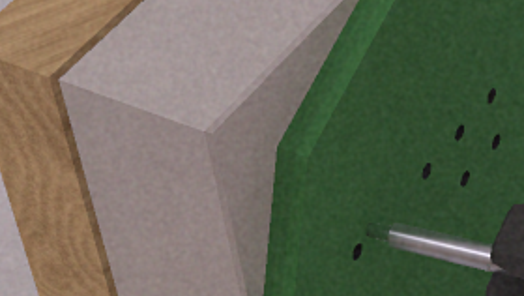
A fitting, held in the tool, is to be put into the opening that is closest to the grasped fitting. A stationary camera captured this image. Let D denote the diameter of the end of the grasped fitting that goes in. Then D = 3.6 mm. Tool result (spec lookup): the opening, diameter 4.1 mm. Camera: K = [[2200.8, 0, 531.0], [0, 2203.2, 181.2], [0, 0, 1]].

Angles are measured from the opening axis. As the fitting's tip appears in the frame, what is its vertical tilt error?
Tip tilted down
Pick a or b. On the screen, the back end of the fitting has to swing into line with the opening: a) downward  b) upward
a
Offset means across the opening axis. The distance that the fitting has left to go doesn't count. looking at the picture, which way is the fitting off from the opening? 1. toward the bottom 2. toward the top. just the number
2
